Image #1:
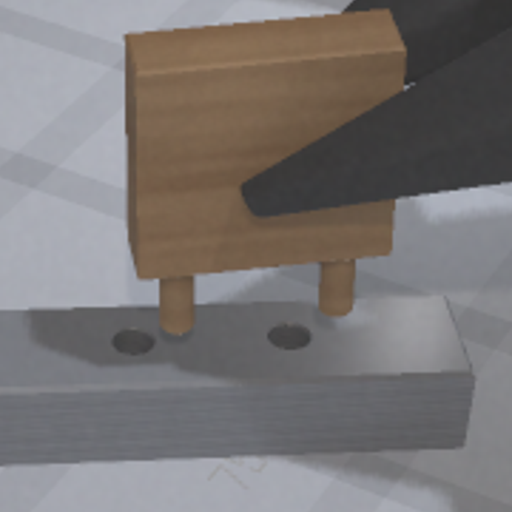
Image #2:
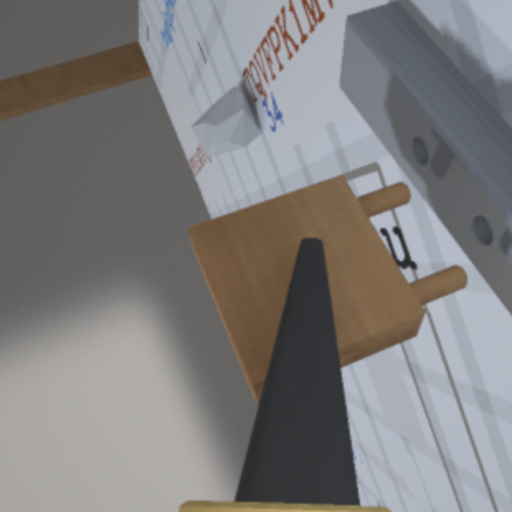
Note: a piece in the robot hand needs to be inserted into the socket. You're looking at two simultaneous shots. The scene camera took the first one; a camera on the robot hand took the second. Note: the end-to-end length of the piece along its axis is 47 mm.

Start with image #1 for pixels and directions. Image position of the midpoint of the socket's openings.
[210, 338]
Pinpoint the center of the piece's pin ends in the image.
[256, 317]
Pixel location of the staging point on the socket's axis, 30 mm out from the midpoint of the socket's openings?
[225, 165]
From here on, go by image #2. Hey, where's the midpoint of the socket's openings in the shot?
[449, 189]
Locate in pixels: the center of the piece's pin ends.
[433, 231]
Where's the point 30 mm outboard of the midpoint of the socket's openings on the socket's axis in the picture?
[322, 241]
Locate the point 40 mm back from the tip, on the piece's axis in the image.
[253, 300]
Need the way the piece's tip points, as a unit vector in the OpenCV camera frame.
[0.91, -0.36, 0.19]
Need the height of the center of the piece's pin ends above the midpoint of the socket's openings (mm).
7 mm
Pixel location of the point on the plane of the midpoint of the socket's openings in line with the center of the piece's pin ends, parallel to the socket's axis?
[458, 220]
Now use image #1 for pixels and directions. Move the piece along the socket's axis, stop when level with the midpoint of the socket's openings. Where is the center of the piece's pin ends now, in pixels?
[252, 353]
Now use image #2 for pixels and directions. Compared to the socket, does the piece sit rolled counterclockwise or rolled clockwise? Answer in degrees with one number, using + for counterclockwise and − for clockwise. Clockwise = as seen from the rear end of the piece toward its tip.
2
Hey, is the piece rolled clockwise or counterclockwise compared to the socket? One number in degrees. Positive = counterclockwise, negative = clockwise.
2
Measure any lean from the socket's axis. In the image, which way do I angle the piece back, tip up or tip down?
Tip up
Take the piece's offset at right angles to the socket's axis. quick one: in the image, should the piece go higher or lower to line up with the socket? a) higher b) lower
a
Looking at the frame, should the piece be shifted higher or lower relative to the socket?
Higher
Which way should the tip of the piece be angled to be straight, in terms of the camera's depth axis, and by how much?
Away from the camera, 3°
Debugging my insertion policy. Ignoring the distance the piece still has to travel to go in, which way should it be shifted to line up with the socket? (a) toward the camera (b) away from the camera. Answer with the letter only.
a
